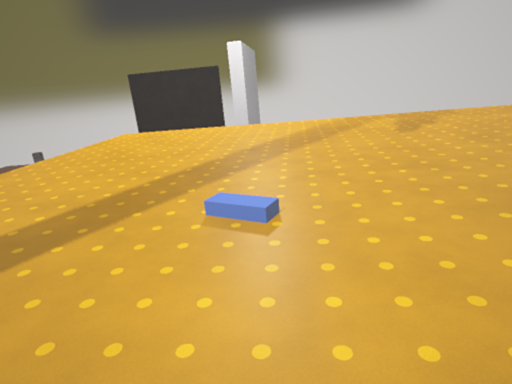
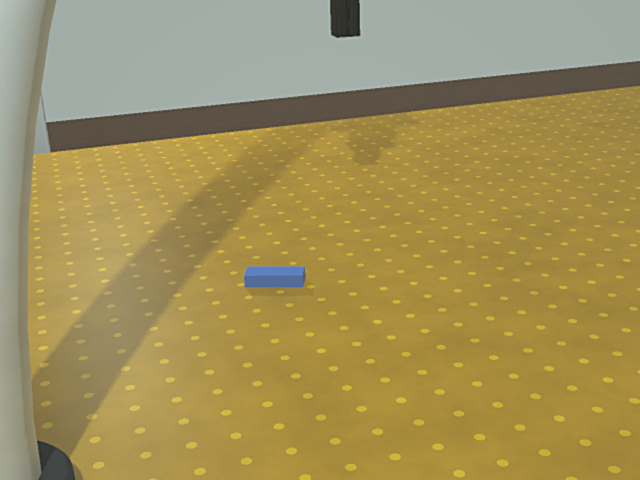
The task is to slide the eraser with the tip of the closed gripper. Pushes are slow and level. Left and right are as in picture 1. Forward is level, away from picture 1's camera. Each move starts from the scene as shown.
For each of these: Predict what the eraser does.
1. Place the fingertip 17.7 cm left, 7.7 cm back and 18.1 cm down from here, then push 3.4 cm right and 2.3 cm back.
It slides, and turns counterclockwise by about 20° (seen from above).
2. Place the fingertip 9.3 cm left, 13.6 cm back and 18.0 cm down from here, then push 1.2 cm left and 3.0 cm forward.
It slides, and turns counterclockwise by about 25° (seen from above).
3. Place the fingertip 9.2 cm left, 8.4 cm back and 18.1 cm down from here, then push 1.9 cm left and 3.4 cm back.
It slides, and turns clockwise by about 55° (seen from above).
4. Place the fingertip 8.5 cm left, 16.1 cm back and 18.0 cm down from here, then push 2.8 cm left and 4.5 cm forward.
It slides, and turns counterclockwise by about 20° (seen from above).
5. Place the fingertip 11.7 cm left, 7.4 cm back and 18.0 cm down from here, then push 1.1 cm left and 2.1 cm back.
It slides, and turns counterclockwise by about 20° (seen from above).
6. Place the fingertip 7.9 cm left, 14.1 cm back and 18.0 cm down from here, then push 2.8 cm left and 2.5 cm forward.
It slides along with almost no turn.
